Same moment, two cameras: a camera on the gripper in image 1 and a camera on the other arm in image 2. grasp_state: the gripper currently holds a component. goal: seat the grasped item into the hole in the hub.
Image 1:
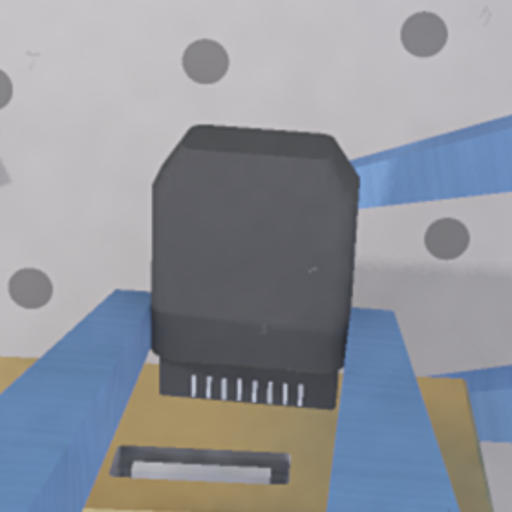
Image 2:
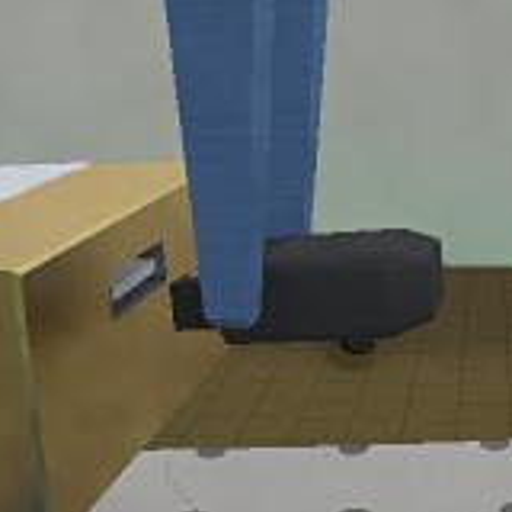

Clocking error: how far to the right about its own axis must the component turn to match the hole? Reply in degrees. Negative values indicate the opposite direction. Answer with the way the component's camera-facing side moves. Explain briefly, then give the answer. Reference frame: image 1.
Across its tip, its midline runs from [163, 381] to [337, 396]
Matched to the hole, that would run from [162, 384] to [337, 393]
So it's rolled about 4° to the left
Final answer: 4
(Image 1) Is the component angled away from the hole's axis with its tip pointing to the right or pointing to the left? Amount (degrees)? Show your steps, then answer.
Tip at [249, 389]
30 mm back along its center line: [257, 203]
If it were straight, that would be at [258, 197]
The difference has a component of 1.0 px to the left
At about 7.13 px/mm, that's 1.0 / 7.13 = 0.1 mm
Its rear end leans asin(0.1 / 30) = 0° that way
Final answer: 0 degrees
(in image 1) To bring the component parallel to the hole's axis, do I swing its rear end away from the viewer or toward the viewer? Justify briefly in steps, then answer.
If it were straight, the component would be seen about 60° from end-on
It's seen about 56° from end-on
Its rear end leans 60 - 56 = 4° toward the viewer, so its tip points away from the viewer
Final answer: Away
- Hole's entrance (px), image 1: [201, 464]
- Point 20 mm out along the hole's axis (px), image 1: [205, 343]
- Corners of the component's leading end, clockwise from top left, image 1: [168, 367], [338, 382], [335, 411], [158, 396]
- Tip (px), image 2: [197, 290]
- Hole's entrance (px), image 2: [139, 279]
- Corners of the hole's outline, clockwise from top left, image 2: [108, 275], [163, 238], [166, 282], [113, 324]
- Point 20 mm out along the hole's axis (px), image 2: [249, 279]
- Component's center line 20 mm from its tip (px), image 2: [316, 283]
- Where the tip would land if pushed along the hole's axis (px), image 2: [125, 290]
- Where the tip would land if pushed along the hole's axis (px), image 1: [246, 466]
